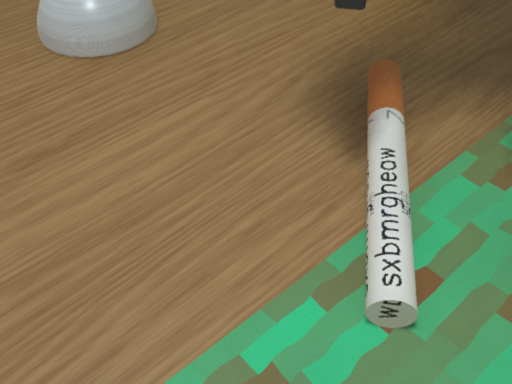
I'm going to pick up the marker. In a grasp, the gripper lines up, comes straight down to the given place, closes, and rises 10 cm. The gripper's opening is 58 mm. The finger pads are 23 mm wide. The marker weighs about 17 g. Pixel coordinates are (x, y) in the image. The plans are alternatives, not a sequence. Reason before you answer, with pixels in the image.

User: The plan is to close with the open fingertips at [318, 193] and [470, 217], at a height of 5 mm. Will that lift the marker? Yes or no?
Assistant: Way in: clear.
The fingers overlap it by 11 mm from their tips.
Width at the pads: 17 mm
Once gripped, the pads press on it head-on.
Weight: about 17 g
Center of mass: [387, 166], 19 mm horizontally from the middle of where it's gripped
The pads can hold that.
Answer: Yes

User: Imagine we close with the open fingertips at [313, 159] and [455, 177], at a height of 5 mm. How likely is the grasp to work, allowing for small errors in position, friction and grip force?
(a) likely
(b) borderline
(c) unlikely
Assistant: Way in: clear.
The fingers overlap it by 11 mm from their tips.
Width at the pads: 16 mm
Once gripped, the pads press on it head-on.
Weight: about 17 g
Center of mass: [387, 166], 1 mm horizontally from the middle of where it's gripped
The pads can hold that.
Answer: a

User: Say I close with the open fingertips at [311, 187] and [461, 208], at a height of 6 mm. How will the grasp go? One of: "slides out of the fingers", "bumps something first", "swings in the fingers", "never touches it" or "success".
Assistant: Way in: clear.
The fingers overlap it by 11 mm from their tips.
Width at the pads: 16 mm
Once gripped, the pads press on it head-on.
Weight: about 17 g
Center of mass: [387, 166], 16 mm horizontally from the middle of where it's gripped
The pads can hold that.
Answer: success

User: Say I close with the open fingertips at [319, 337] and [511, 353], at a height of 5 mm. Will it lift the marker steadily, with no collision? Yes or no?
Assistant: Way in: clear.
The fingers overlap it by 11 mm from their tips.
Width at the pads: 15 mm
Once gripped, the pads press on it head-on.
Weight: about 17 g
Center of mass: [387, 166], 70 mm horizontally from the middle of where it's gripped
The pads can hold that.
Answer: Yes

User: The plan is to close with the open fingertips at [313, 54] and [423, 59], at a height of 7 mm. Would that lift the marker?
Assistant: Way in: clear.
Between the pads: nothing. They close 6 mm to the side of it.
Answer: No.

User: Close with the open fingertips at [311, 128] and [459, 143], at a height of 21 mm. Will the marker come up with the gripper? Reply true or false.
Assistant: Way in: clear.
Between the pads: nothing. They close 5 mm short of it.
Answer: false

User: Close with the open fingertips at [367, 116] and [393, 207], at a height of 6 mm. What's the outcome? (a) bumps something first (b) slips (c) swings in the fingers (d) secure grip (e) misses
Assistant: Way in: a finger hits the marker at [388, 98].
Answer: a

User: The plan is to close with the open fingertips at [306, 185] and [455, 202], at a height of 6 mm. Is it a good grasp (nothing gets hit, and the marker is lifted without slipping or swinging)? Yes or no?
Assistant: Way in: clear.
The fingers overlap it by 11 mm from their tips.
Width at the pads: 16 mm
Once gripped, the pads press on it head-on.
Weight: about 17 g
Center of mass: [387, 166], 14 mm horizontally from the middle of where it's gripped
The pads can hold that.
Answer: Yes
